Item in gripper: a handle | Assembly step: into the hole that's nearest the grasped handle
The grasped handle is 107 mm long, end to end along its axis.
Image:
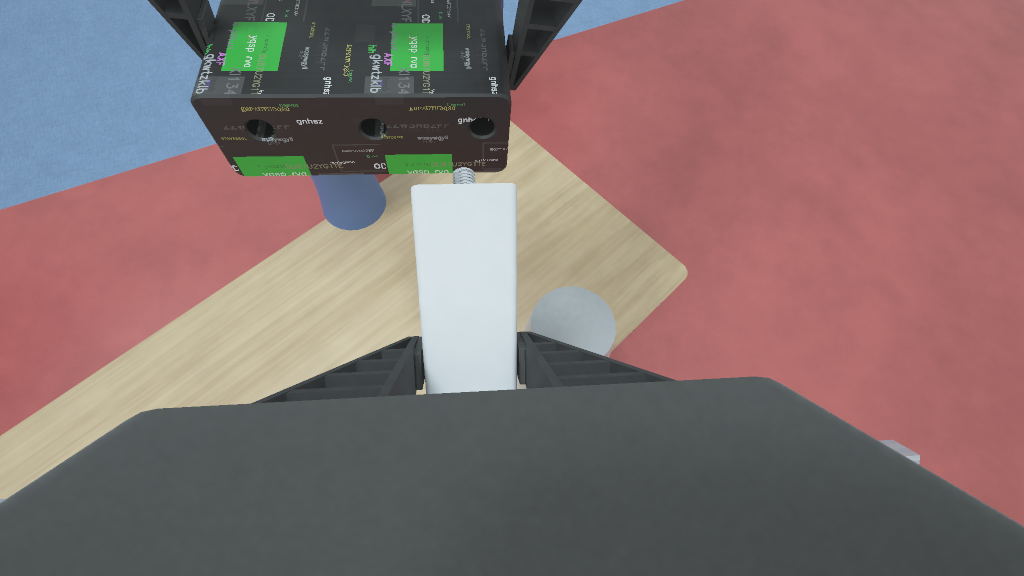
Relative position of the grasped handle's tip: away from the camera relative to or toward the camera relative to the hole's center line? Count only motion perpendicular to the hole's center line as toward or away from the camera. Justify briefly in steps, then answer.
Leading end at (463,174), hole at (482,128)
Gap along the axis ≈ 14.5 mm
Pushed straight in, it lands at (462,142)
Its miss has a component of 13.5 px away from the camera
Scale that way ≈ 2.05 px/mm
Offset = 13.5 / 2.05 = 6.6 mm
=> Away
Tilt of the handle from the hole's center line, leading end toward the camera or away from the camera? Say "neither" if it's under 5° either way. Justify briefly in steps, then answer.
If it were straight, the handle would be seen about 50° from end-on
It's seen about 52° from end-on
Its back end leans 52 - 50 = 2° away from the camera, so its leading end points toward the camera
=> neither
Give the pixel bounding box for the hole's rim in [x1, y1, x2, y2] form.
[470, 119, 494, 137]
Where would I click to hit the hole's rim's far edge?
(482,137)
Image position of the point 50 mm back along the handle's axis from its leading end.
(468,306)
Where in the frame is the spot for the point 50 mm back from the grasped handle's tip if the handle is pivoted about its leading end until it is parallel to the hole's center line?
(468,303)
